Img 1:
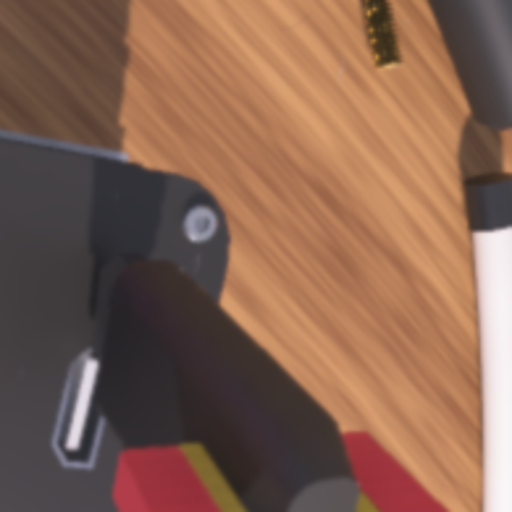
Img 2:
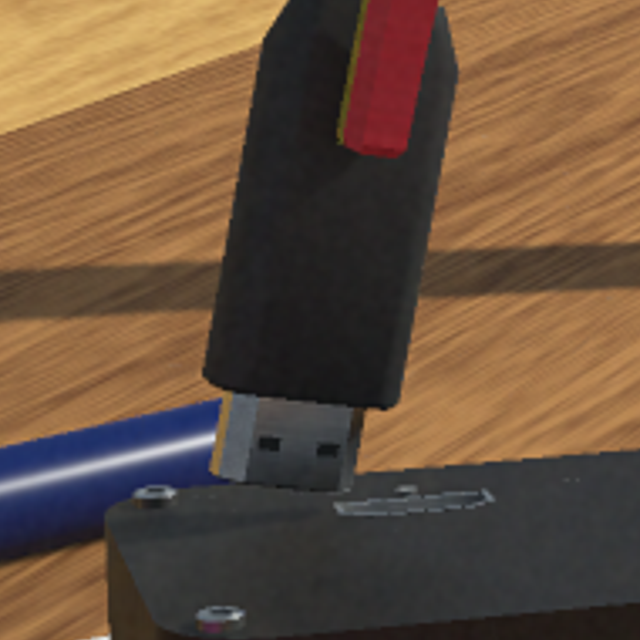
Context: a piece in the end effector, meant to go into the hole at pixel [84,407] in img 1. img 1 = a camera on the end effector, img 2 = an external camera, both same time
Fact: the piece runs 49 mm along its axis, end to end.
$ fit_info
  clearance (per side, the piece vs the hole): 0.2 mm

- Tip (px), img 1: (112, 307)
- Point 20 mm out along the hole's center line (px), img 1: (143, 460)
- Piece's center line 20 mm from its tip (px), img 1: (177, 387)
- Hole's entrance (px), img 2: (415, 504)
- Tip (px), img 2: (283, 484)
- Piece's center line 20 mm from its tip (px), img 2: (319, 285)
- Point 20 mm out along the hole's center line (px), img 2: (409, 308)
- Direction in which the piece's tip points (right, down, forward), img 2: [-0.18, 0.98, 0.01]
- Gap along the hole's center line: 3.4 mm
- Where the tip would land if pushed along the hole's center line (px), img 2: (284, 518)
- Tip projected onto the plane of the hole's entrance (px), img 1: (103, 302)
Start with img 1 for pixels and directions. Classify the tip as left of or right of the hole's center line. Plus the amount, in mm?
1.7 mm right
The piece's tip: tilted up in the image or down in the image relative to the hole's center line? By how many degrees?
12.9 degrees up
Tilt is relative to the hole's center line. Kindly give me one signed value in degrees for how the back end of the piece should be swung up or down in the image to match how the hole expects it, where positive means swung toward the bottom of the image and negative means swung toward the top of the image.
-12.9°
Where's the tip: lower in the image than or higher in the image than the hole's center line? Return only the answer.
Higher
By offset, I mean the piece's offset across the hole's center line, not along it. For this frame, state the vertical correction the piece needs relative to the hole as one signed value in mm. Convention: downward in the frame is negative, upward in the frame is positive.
-13.1 mm
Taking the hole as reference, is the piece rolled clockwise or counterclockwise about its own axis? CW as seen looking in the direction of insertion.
Counterclockwise
